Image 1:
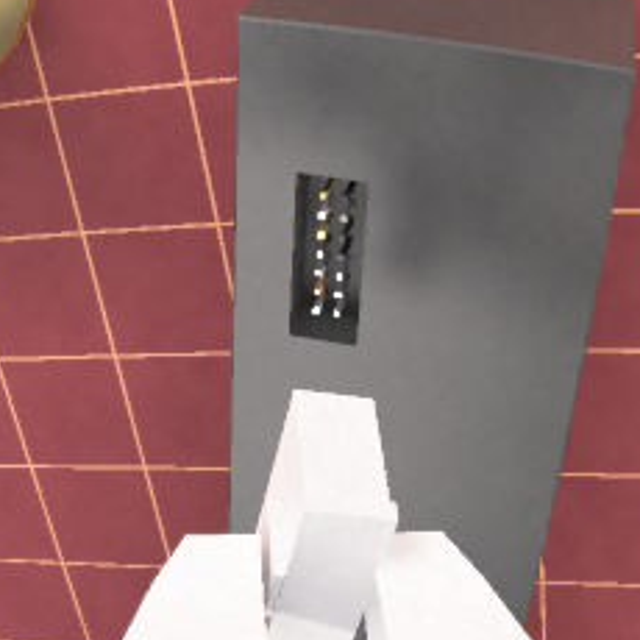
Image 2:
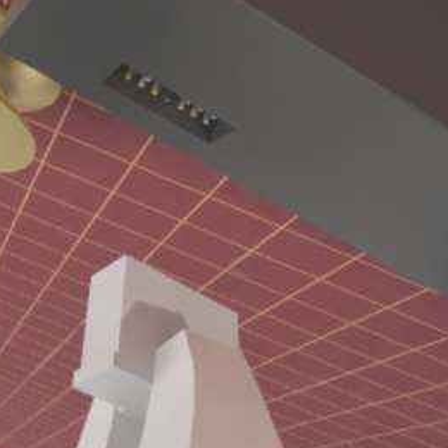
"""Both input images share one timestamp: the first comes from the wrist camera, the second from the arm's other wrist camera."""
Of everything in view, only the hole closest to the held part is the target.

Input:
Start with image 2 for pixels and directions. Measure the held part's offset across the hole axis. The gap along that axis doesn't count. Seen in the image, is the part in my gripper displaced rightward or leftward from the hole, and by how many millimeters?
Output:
Rightward, 8.5 mm
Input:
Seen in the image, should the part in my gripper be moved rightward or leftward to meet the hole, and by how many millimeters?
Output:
Leftward, 8.5 mm
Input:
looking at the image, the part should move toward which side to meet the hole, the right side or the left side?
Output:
the left side
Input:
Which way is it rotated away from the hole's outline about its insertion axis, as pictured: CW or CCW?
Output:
CW
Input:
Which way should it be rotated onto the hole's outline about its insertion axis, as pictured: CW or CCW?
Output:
CCW
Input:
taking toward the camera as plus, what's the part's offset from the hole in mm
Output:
+2.4 mm
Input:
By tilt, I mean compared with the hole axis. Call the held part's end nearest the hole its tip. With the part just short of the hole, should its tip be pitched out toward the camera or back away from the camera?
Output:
Out toward the camera
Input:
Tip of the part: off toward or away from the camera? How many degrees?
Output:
Away, 14°
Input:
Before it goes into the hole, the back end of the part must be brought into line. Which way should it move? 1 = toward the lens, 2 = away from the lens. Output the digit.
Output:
2
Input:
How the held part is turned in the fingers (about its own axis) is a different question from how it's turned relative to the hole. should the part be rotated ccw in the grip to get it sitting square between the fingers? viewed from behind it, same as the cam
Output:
yes
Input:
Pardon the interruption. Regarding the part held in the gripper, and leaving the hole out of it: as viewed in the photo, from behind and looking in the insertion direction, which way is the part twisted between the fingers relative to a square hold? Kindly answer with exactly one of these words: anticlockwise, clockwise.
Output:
clockwise
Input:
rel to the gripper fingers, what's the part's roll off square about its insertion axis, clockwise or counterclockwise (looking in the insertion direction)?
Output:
clockwise
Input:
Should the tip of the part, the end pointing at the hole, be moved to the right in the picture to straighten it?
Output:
Yes
